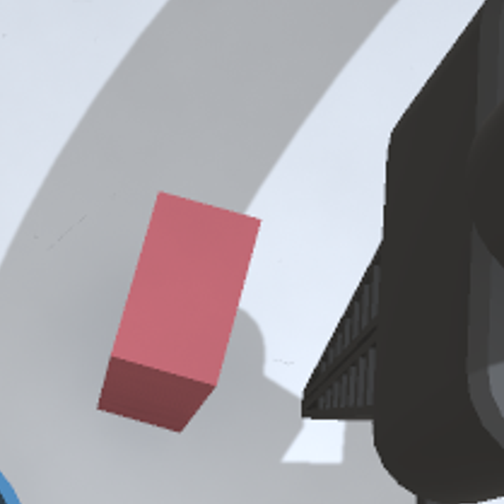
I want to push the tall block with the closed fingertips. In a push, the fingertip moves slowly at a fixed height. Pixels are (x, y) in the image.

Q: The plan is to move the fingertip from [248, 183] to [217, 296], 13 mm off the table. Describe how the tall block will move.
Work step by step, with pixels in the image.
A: In the image, it goes mostly down.
The center of mass is at [170, 324]. Projected to the push's height, it's at [161, 344].
The push's line passes right of the center of mass.
Pushing down, right of the center of mass, turns it clockwise.
Answer: It slides, and turns clockwise by about 20° (seen from above).
